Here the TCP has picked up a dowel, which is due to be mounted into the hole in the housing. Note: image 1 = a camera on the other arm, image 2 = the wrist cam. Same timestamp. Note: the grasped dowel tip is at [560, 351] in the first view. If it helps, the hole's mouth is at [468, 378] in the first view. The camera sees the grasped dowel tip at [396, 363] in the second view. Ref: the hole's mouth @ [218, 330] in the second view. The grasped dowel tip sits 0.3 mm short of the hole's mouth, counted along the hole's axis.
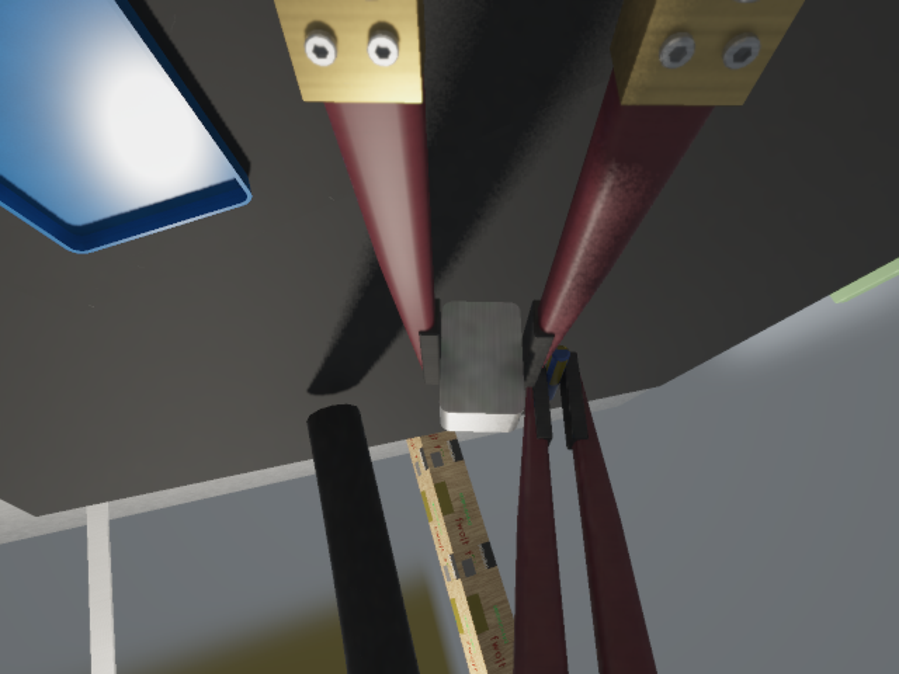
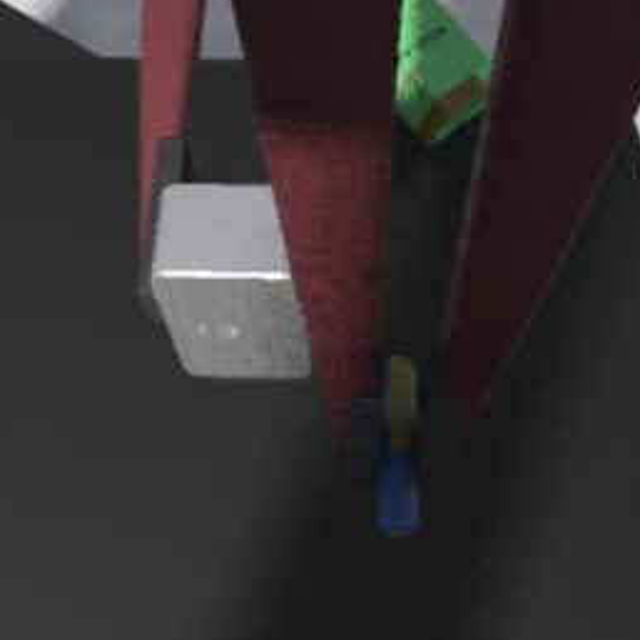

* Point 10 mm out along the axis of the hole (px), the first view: [467, 389]
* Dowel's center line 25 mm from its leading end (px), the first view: [549, 384]
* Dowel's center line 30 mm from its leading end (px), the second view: [397, 509]
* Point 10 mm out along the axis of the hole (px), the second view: [213, 380]
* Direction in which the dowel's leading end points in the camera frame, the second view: [0.04, -0.89, 0.45]
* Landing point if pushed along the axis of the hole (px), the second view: [396, 362]
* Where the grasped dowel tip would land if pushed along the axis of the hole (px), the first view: [561, 351]
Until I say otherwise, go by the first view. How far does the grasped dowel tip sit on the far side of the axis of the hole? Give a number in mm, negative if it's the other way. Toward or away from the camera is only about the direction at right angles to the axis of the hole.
20
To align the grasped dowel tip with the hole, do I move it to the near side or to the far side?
Near side
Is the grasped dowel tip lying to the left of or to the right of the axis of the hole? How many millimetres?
Right, 29 mm
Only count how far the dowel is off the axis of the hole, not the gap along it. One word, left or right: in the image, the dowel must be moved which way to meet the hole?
left
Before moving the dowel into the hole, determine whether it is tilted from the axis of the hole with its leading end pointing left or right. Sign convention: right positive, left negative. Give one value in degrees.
-2
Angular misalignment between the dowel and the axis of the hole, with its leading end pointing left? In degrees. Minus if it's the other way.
2
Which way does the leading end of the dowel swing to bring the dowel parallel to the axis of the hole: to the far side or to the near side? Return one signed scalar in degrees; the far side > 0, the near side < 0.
-4
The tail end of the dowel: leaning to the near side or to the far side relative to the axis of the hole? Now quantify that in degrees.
Near side, 4°
